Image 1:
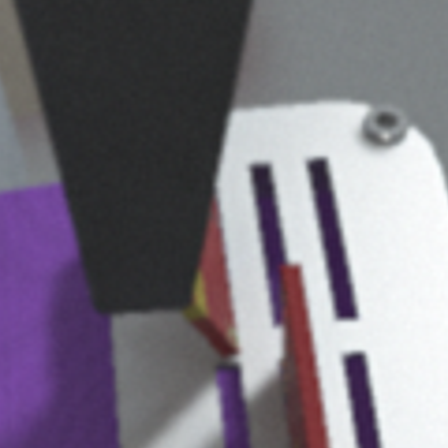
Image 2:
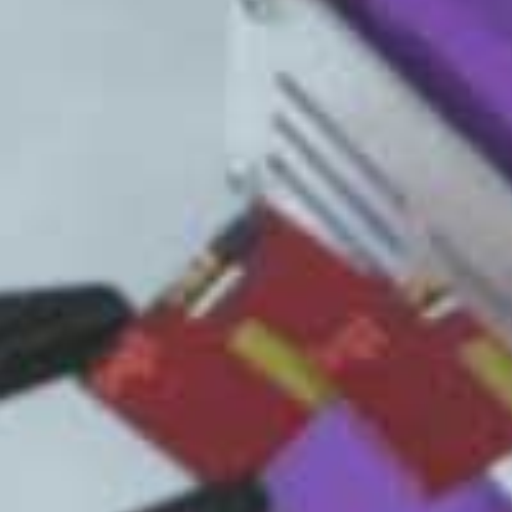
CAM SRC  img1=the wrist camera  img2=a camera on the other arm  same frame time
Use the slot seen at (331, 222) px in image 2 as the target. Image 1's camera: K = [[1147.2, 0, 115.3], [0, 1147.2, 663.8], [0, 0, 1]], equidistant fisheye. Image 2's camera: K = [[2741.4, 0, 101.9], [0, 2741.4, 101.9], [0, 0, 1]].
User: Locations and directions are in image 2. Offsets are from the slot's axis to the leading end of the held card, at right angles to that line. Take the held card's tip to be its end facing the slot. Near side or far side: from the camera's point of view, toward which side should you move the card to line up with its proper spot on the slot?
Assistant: Far side
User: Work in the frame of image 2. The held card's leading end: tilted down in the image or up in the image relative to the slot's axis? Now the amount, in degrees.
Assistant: up, 16.7°
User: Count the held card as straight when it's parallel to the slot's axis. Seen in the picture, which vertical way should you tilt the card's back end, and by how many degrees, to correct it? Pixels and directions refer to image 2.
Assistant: Up, 16.7°
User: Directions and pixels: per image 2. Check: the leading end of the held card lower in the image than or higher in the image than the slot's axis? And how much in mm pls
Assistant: lower, 3 mm
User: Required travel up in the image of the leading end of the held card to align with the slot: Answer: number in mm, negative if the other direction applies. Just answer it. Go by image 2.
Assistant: 3
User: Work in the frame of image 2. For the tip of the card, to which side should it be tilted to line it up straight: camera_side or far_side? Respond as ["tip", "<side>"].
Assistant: ["tip", "far_side"]
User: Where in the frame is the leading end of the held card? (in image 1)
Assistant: (217, 261)
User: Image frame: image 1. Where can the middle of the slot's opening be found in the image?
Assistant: (213, 246)
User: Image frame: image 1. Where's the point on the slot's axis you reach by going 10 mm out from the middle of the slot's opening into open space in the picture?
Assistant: (207, 195)
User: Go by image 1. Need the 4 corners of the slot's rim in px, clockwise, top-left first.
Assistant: (190, 169), (214, 167), (237, 331), (211, 334)
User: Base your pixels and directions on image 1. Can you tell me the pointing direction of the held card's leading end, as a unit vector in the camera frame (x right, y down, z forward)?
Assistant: [0.36, 0.05, 0.93]
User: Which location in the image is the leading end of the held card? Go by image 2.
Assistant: (335, 252)
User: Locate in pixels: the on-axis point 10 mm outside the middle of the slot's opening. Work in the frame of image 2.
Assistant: (262, 257)
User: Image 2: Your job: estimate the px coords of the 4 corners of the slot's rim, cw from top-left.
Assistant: (270, 148), (397, 282), (394, 298), (268, 165)
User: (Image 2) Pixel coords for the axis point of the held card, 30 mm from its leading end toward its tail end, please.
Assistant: (159, 429)
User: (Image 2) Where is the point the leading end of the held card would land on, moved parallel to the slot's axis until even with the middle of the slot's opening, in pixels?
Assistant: (352, 243)
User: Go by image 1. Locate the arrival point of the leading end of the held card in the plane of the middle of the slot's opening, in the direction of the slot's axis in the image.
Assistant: (219, 274)
